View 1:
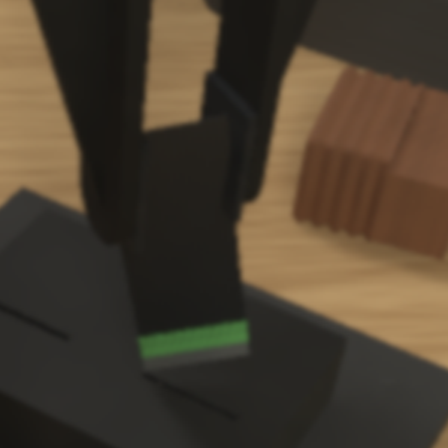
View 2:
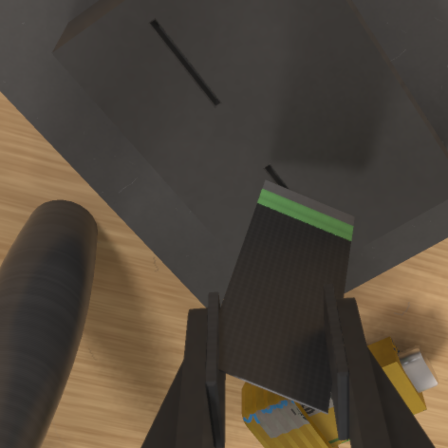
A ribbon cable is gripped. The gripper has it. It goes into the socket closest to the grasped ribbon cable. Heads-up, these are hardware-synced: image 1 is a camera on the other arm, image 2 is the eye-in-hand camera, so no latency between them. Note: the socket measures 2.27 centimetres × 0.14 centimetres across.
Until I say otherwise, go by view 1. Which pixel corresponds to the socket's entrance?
(189, 395)
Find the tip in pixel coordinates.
(196, 361)
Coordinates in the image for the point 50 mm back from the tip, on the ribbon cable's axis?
(169, 173)
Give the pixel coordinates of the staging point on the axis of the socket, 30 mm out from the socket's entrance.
(204, 286)
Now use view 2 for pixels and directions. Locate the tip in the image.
(309, 199)
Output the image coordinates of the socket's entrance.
(294, 201)
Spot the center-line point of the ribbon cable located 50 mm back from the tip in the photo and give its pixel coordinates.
(274, 346)
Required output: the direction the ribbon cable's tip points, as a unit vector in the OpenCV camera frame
[0.17, -0.49, 0.85]
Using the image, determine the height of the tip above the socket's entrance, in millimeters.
5 mm
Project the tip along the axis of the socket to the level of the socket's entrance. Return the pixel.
(307, 187)
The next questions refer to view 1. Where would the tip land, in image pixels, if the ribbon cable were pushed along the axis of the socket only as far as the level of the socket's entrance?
(194, 379)
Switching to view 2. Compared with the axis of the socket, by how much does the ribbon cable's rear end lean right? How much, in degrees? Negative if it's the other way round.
-12
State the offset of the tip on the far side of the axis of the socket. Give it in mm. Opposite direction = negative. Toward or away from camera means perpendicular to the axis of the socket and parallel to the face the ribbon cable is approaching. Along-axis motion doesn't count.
-3
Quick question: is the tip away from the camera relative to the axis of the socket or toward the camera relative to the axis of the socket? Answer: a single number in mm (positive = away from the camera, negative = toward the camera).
-3
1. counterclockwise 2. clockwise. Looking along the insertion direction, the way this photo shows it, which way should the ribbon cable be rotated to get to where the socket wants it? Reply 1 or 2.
2
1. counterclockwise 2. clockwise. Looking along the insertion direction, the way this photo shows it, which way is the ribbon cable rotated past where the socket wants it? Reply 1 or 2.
1
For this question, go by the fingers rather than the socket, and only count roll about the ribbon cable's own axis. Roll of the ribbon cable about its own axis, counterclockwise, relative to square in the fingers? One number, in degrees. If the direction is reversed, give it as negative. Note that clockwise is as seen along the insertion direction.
-24
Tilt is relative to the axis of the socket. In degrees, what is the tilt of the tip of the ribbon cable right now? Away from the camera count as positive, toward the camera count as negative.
+3°
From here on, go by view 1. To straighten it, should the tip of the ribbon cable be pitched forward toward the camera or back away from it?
The tip should be pitched forward toward the camera.
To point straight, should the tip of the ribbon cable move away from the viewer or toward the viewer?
toward
